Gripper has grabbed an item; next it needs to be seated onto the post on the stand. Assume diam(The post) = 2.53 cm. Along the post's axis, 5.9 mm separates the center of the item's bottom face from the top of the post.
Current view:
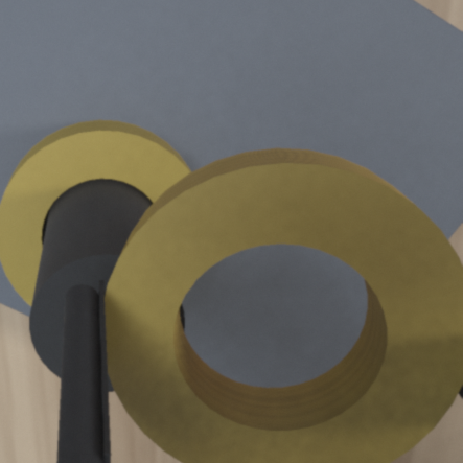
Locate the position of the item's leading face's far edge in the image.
(299, 440)

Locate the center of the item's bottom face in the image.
(270, 307)

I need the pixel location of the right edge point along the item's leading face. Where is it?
(442, 271)

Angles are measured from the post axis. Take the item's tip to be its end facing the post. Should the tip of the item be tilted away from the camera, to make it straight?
No

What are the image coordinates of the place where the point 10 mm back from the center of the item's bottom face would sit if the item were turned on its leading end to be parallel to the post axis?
(289, 340)

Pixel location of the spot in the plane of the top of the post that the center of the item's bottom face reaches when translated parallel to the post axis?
(260, 290)

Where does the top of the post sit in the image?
(107, 326)

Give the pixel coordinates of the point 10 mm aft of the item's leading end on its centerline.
(275, 335)

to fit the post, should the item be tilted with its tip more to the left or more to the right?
left

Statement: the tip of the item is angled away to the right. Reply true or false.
true

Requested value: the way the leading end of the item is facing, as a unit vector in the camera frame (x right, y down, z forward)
[0.20, -0.35, 0.92]
